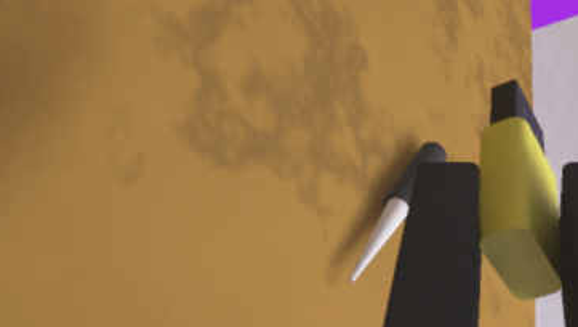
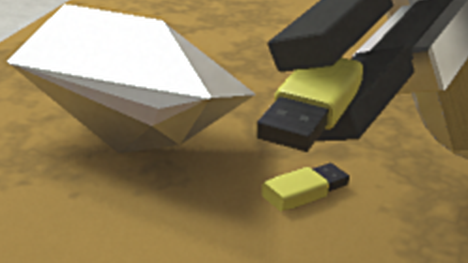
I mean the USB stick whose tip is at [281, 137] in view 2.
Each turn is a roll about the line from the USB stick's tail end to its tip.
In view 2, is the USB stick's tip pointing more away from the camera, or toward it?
Toward
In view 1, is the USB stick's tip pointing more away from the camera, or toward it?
Away
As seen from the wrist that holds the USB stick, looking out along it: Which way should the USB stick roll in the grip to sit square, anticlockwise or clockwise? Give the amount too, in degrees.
Clockwise, 24°
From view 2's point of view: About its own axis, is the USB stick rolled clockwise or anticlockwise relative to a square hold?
Clockwise
